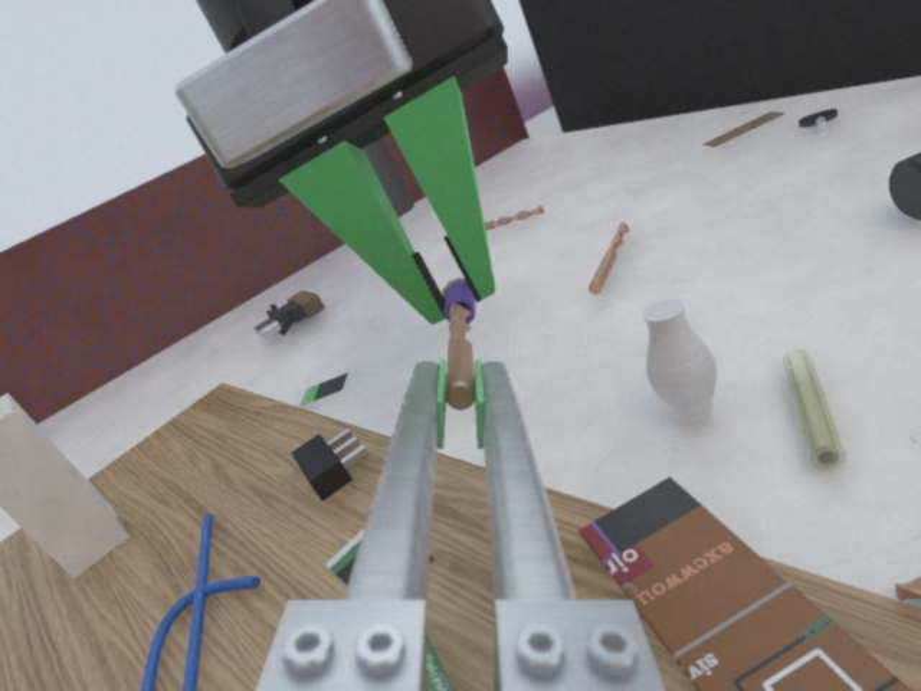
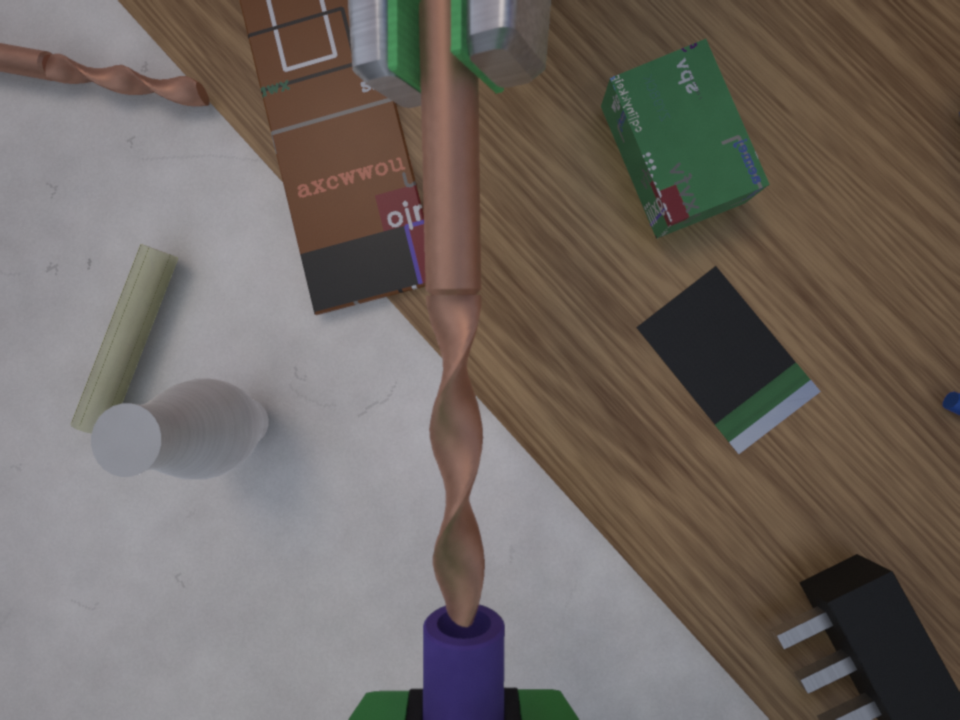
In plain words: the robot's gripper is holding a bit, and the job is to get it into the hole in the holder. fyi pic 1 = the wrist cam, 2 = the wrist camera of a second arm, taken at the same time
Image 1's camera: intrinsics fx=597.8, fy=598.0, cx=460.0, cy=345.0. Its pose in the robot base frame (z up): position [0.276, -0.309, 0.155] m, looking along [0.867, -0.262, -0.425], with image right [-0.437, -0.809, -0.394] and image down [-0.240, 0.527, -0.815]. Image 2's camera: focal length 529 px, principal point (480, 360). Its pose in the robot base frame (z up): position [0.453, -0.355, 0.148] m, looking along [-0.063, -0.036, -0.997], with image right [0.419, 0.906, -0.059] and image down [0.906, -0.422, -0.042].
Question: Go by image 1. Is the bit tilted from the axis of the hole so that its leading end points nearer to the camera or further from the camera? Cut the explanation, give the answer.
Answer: further
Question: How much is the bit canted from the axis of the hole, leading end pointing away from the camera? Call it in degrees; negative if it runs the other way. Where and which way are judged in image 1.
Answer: 2
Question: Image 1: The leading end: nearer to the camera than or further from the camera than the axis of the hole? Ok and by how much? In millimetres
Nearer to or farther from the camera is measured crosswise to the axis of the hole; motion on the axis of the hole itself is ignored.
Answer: nearer, 1.4 mm
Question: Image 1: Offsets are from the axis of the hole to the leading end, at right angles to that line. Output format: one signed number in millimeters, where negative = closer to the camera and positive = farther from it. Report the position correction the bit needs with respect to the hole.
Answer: 1.4
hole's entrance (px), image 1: (460, 312)
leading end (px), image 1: (460, 310)
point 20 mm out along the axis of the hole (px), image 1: (460, 328)
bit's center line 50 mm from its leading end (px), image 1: (460, 351)
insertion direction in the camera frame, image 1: [0.00, -0.35, 0.94]
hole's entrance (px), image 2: (464, 622)
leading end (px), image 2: (459, 612)
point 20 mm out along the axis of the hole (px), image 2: (464, 494)
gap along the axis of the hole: 2.4 mm
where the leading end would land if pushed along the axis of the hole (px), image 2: (459, 627)
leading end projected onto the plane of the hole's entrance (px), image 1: (460, 308)
